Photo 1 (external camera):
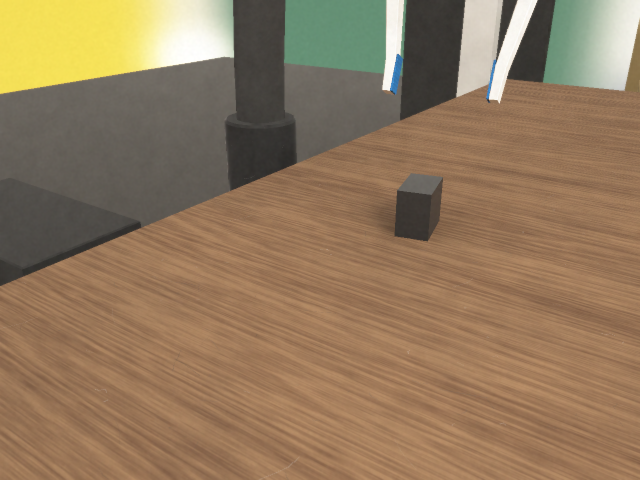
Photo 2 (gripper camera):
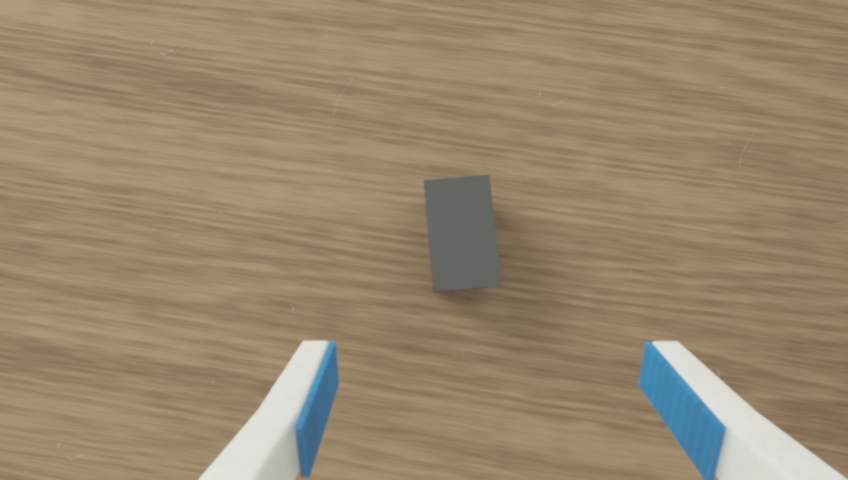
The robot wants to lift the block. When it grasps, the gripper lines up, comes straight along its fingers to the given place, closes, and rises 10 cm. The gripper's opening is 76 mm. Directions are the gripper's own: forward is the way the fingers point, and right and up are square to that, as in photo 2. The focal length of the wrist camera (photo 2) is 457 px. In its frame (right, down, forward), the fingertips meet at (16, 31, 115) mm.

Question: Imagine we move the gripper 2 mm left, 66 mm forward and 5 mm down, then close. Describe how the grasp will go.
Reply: It's held firmly, and lifts cleanly.
